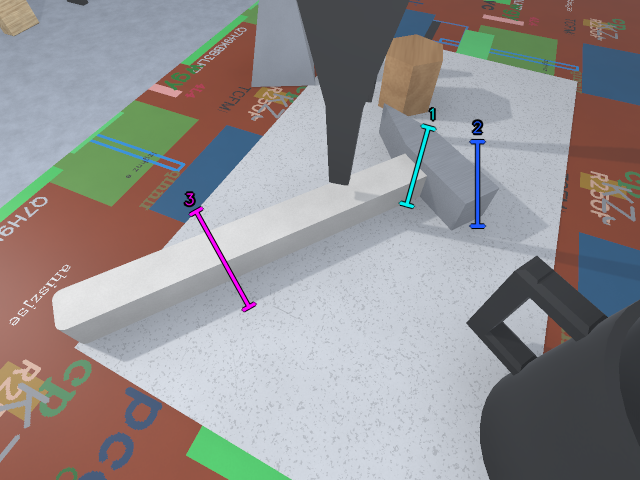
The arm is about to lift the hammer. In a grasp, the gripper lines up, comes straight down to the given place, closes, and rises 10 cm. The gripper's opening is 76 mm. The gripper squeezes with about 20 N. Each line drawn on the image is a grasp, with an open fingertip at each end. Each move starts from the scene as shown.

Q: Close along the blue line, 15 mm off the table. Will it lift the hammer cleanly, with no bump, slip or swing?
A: No

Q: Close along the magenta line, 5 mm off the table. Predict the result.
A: It swings in the fingers, since they grip too far from its center of mass.

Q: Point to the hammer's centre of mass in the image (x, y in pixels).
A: (413, 176)
